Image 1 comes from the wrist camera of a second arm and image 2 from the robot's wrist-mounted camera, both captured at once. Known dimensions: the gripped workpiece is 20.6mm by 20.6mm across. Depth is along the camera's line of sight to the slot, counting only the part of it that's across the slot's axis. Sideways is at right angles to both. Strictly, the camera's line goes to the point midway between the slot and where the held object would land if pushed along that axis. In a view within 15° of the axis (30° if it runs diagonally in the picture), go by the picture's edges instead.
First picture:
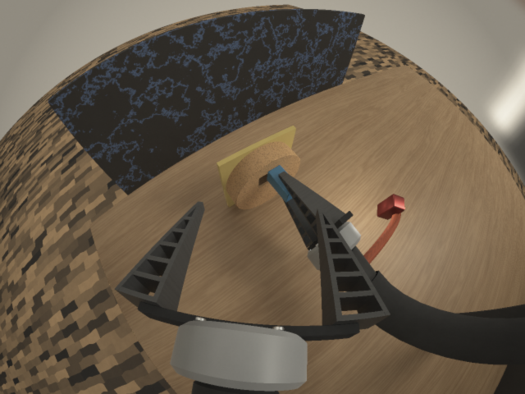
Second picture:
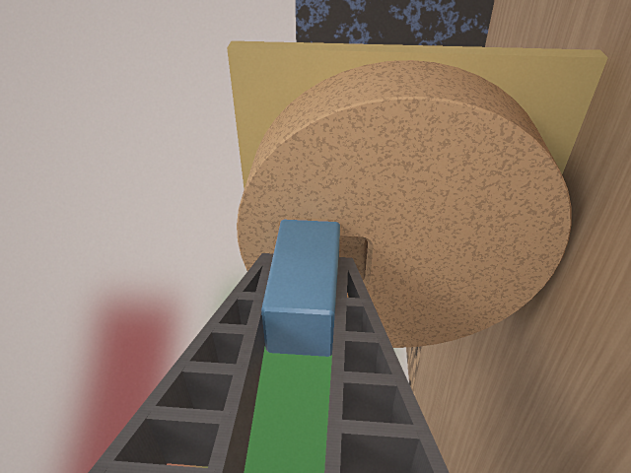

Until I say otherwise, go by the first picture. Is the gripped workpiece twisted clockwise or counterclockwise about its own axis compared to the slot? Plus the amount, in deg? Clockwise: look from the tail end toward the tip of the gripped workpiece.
0°

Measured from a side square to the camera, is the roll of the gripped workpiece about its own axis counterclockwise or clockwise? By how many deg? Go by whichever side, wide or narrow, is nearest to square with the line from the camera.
Can't tell exactly from this view: somewhere between 38° clockwise and 8° clockwise. I'd look again from closer, or from another side.

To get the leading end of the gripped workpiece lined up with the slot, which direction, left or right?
left

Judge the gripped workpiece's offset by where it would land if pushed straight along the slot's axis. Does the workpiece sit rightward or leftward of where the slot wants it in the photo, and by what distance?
Rightward, 13 mm

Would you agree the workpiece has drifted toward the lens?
Yes

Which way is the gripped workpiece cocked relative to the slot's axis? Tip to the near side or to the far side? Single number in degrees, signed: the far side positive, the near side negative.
0

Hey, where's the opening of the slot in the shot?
(266, 179)

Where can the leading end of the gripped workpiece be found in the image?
(273, 172)

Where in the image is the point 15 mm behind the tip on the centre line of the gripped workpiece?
(280, 180)

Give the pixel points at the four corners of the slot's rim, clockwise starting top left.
(259, 178), (273, 170), (272, 179), (259, 187)

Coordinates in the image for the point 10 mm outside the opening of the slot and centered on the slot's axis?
(270, 184)

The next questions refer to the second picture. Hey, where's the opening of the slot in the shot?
(335, 262)

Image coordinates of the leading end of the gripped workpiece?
(310, 241)

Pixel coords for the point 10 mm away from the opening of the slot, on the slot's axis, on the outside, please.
(334, 282)

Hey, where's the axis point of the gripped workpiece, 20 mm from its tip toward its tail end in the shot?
(305, 281)

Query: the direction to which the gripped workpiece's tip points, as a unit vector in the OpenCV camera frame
[0.08, -0.64, 0.77]

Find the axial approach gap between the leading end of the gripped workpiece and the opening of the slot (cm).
0.0

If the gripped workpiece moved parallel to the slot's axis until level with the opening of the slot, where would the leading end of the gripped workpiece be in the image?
(310, 241)

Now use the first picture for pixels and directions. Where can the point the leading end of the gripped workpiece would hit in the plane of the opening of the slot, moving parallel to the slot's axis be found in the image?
(272, 172)
